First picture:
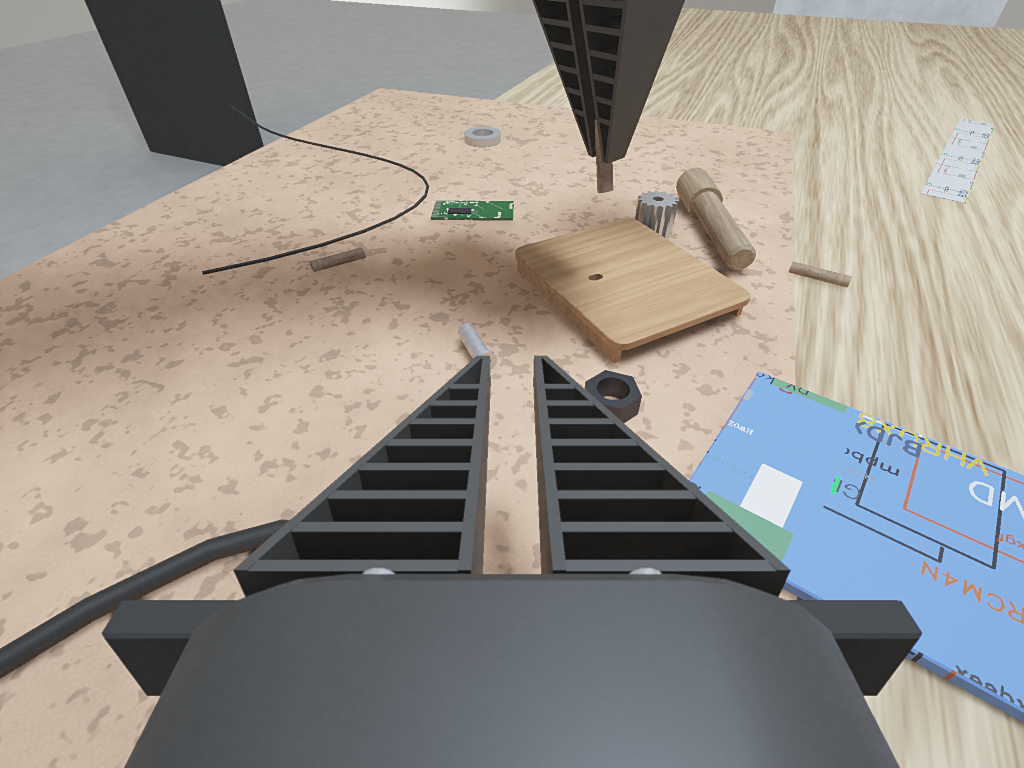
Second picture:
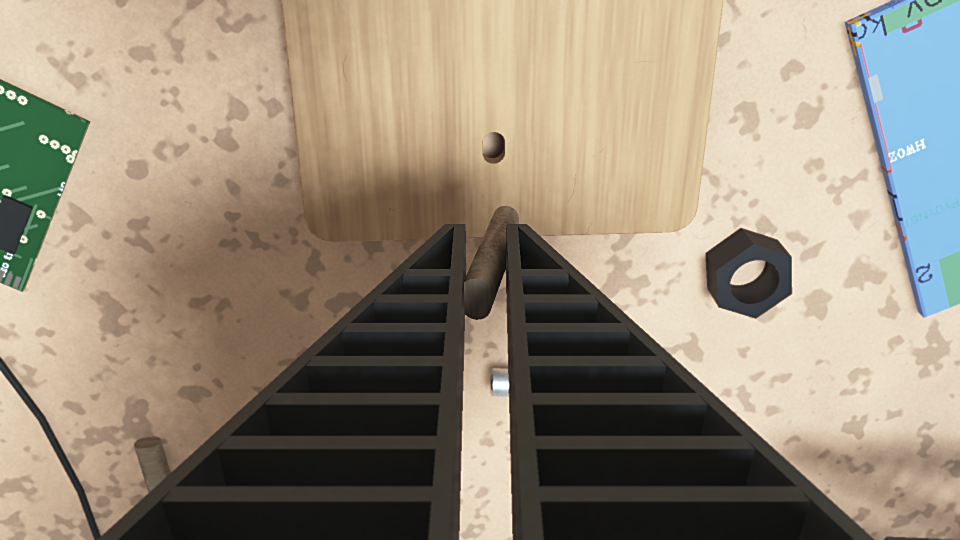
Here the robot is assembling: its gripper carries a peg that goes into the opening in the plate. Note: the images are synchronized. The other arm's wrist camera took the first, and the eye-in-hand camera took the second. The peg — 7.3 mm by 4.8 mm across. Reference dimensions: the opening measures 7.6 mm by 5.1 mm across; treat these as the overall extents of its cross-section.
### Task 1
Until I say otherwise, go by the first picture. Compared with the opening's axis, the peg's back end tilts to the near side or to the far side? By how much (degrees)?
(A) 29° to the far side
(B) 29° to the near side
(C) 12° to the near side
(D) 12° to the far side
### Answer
D

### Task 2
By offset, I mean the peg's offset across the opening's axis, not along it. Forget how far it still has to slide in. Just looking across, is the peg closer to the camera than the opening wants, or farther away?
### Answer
farther away

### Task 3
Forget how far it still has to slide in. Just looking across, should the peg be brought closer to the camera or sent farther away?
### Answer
closer

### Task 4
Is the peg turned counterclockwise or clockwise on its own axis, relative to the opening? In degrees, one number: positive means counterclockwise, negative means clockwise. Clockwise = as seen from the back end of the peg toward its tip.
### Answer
0

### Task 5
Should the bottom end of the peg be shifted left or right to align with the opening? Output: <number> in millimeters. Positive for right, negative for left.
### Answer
0.1

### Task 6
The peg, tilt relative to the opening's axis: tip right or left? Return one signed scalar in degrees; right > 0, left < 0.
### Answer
8

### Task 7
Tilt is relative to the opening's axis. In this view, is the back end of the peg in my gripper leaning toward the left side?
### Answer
Yes

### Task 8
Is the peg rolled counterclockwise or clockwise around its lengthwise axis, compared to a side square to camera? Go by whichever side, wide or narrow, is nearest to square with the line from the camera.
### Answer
counterclockwise
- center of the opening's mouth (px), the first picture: (595, 277)
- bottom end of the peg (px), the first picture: (605, 191)
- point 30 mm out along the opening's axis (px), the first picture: (602, 218)
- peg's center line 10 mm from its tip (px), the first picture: (604, 166)
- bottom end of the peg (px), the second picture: (506, 224)
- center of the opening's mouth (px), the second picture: (493, 148)
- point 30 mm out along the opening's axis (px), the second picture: (505, 200)
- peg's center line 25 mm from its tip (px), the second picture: (480, 288)
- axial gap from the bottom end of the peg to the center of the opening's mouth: 42.2 mm
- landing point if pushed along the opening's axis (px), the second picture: (490, 146)
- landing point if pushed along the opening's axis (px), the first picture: (595, 276)
